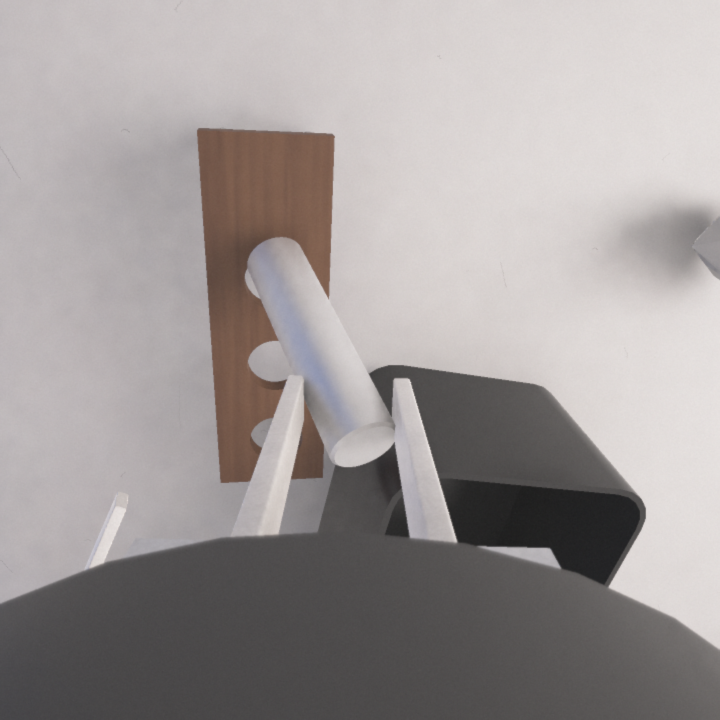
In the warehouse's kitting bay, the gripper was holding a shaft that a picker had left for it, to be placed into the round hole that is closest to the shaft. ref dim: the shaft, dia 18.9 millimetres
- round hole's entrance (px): (274, 281)
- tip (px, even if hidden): (274, 259)
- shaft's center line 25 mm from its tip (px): (299, 310)
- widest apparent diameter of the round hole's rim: 60 px
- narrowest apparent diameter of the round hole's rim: 56 px
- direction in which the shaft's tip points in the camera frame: [-0.39, -0.73, 0.57]
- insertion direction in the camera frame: [-0.15, -0.46, 0.87]
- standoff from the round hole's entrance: 0.4 cm
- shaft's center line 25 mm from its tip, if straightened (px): (276, 285)
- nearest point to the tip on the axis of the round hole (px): (275, 285)
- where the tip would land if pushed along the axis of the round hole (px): (274, 255)

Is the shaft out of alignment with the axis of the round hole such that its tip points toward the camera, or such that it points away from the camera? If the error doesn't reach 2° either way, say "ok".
toward

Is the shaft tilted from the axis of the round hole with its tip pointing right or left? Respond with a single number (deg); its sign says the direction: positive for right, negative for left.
-15

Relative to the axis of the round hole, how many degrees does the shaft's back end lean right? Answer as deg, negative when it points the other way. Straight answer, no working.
15

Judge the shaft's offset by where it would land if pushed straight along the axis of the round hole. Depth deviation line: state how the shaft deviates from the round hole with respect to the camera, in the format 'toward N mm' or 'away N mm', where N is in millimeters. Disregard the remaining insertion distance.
toward 9 mm
